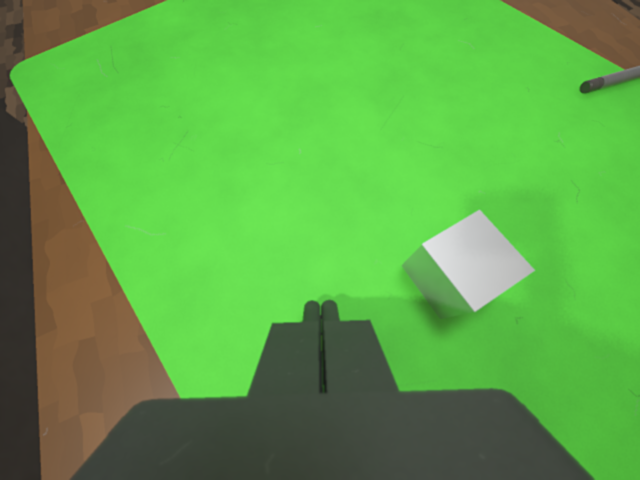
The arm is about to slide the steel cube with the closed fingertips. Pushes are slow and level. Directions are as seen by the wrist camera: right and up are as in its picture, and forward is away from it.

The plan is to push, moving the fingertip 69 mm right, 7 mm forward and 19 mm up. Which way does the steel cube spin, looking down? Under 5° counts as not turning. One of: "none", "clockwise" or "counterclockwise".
none
